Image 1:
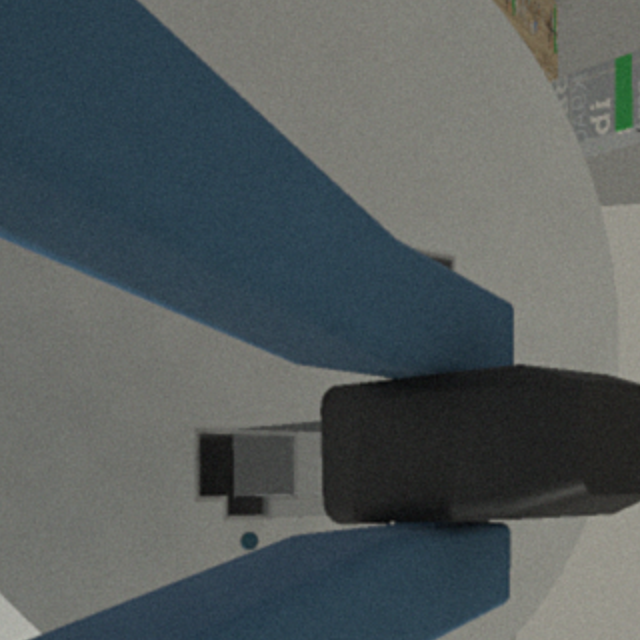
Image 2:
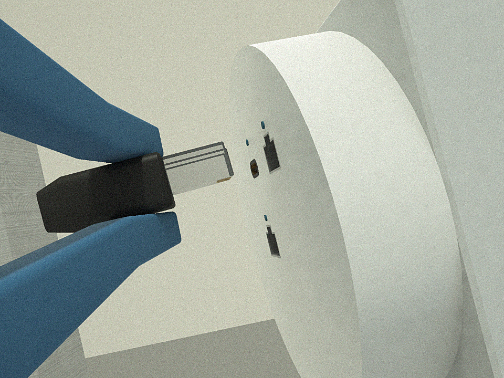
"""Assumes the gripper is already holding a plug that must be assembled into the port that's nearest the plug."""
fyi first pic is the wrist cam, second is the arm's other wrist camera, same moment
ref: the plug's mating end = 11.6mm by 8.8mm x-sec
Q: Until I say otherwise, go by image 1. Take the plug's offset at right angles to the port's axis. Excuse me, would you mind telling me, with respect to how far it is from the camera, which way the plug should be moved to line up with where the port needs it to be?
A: Farther from the camera
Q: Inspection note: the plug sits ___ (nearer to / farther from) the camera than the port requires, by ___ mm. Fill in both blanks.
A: Nearer to, 4 mm
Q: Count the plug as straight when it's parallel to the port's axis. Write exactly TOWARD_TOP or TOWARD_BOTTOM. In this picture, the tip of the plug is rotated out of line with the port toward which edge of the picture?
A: TOWARD_BOTTOM
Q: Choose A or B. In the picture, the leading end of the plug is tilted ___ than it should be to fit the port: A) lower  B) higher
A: A
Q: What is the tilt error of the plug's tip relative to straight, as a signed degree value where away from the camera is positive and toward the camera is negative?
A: -3°
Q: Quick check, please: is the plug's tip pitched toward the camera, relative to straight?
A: Yes
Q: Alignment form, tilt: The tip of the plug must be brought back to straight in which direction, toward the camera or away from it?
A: The tip must be brought back 3° away from the camera.
